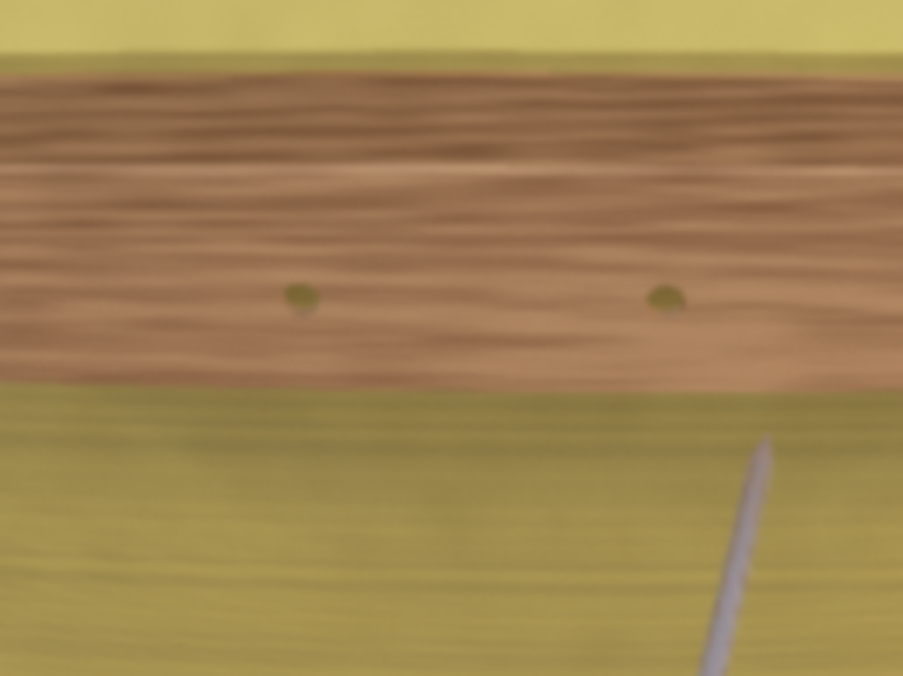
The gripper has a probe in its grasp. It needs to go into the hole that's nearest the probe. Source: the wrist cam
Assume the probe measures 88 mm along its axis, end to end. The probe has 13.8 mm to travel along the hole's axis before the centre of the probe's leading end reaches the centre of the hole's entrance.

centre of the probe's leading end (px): (767, 435)
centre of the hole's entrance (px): (665, 302)
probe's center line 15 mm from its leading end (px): (738, 559)
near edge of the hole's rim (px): (662, 285)
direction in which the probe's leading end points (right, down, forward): [0.25, -0.63, 0.74]
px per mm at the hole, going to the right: 10.3
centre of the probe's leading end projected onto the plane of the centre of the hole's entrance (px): (753, 353)
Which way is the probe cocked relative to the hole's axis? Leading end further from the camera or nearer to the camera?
nearer
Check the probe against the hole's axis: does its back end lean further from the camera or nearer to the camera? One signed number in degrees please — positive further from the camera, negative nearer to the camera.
9.9
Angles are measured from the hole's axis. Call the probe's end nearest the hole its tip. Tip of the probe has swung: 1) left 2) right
2
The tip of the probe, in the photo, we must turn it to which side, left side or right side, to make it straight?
left
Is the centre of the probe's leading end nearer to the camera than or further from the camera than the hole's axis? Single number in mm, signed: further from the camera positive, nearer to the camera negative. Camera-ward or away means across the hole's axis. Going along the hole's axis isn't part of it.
7.3
